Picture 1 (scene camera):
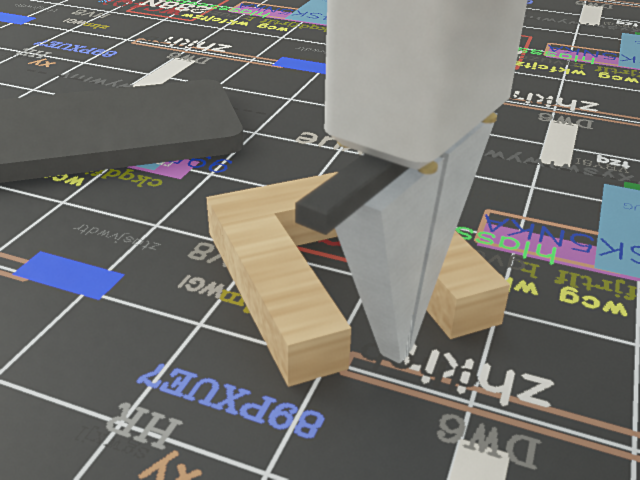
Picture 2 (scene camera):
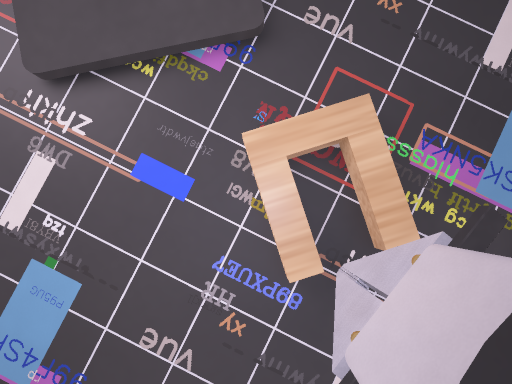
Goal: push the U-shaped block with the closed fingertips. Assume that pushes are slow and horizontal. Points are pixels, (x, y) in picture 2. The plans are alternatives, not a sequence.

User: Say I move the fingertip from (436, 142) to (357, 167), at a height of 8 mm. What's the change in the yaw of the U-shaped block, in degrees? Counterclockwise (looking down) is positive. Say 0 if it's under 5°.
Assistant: 0

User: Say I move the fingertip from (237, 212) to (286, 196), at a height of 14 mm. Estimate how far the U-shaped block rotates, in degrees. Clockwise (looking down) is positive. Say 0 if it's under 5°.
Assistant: 0

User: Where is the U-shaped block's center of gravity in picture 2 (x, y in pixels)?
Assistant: (323, 178)
